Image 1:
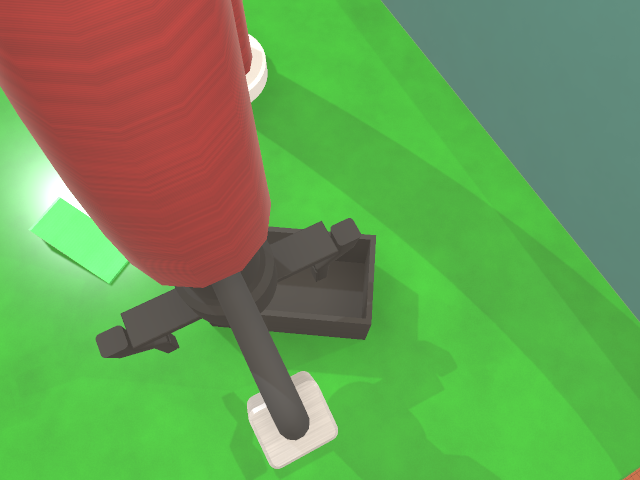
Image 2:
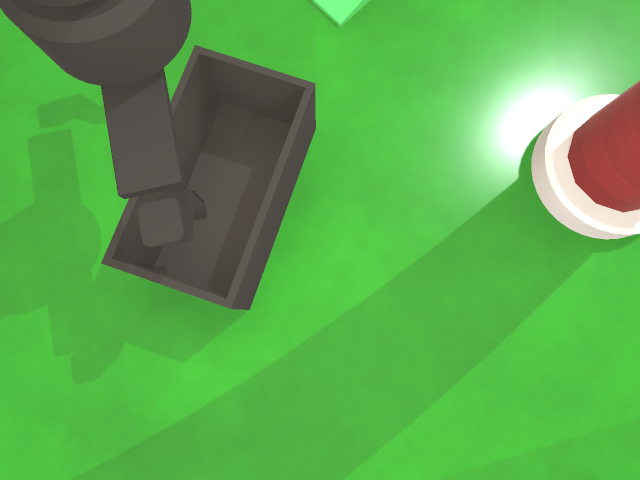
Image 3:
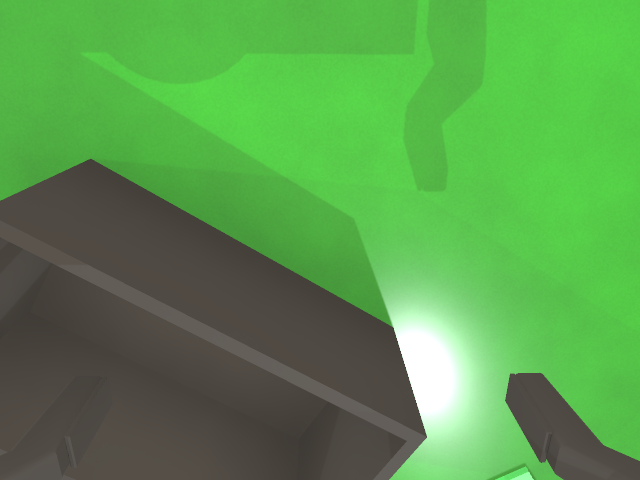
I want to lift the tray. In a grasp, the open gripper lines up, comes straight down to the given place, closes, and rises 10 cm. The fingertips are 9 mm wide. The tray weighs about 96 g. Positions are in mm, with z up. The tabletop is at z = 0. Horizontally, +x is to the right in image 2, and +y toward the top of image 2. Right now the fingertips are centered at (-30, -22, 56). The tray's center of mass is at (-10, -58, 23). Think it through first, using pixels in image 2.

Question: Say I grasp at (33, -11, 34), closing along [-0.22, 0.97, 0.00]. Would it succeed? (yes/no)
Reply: Open fingertips: (280, 26) and (319, 192)
Their height above the table: 34 mm
Way in: clear.
The fingers overlap it by 23 mm from their tips.
They meet a corner or a slope.
That's too steep for friction to hold.
Answer: no
